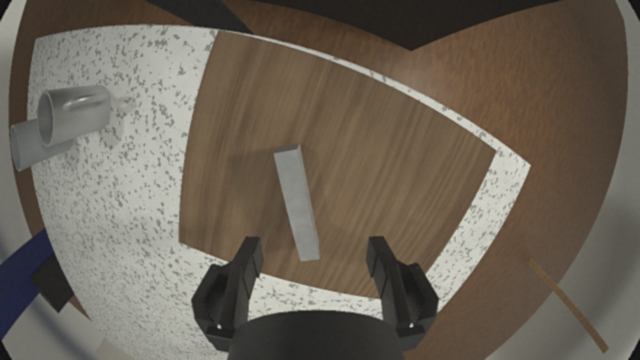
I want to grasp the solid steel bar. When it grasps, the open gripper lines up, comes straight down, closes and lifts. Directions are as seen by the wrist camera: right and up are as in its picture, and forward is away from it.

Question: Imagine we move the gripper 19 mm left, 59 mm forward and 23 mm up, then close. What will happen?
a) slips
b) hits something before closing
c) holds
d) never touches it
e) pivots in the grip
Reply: c
